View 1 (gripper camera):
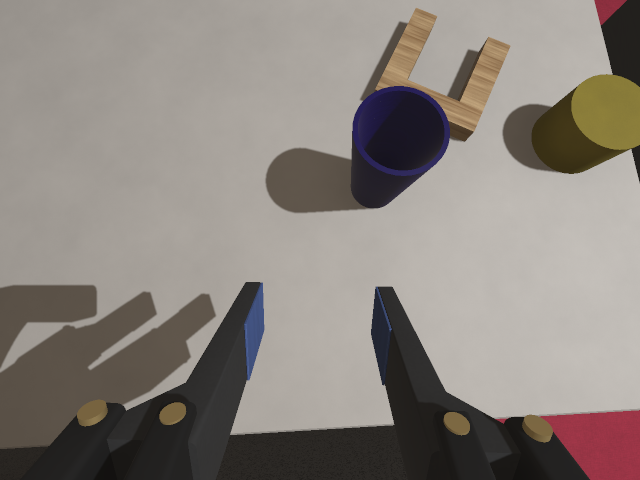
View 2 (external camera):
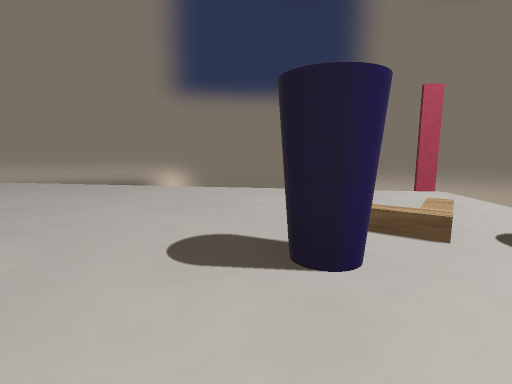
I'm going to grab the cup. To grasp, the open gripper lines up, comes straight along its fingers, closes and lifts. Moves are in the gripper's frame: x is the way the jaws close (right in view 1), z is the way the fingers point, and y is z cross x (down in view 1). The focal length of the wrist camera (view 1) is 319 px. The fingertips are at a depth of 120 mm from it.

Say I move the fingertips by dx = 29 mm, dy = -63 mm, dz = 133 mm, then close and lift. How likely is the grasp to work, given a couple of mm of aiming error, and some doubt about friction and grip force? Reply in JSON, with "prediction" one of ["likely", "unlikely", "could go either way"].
{"prediction": "likely"}
